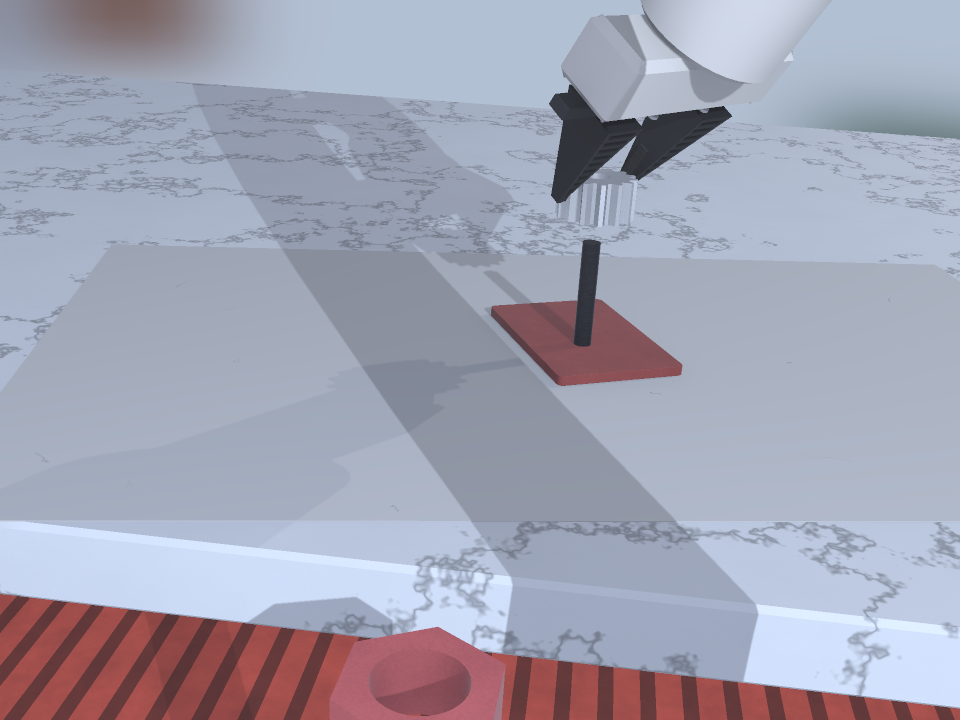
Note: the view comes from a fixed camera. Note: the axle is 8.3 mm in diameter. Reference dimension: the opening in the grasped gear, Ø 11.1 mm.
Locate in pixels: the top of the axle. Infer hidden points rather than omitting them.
x=591, y=242

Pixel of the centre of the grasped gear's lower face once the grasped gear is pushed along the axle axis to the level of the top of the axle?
x=591, y=242

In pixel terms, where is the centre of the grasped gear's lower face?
x=594, y=216

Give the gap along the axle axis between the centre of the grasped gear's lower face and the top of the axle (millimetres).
12.2 mm

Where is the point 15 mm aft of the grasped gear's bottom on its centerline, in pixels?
x=597, y=183

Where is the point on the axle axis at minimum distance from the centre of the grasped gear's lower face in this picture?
x=594, y=216

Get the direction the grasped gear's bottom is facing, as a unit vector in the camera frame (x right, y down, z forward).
[-0.05, 0.92, 0.38]

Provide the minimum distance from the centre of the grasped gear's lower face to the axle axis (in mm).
0.0 mm
